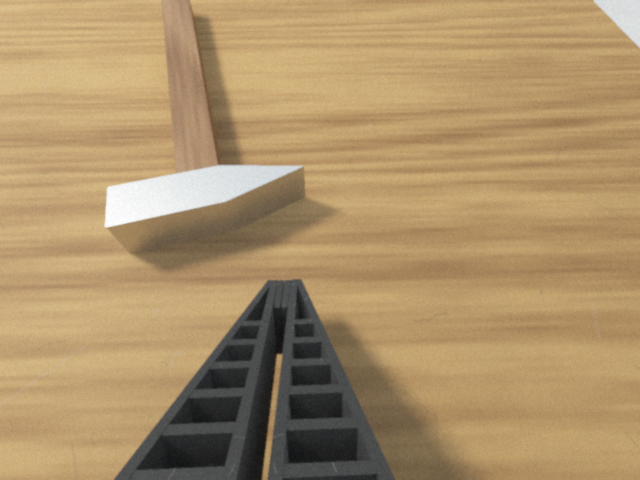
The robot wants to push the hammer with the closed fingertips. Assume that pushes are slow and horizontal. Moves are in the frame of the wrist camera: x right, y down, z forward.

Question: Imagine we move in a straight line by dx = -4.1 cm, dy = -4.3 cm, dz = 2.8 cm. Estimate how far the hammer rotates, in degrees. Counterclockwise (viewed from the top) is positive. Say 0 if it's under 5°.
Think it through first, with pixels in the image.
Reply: The push goes from [285, 301] to [197, 190].
In the image, it goes mostly up.
The center of mass is at [195, 182].
The push's line passes through the center of mass.
Pushing up, through the center of mass, slides it with almost no turn.
Answer: 0
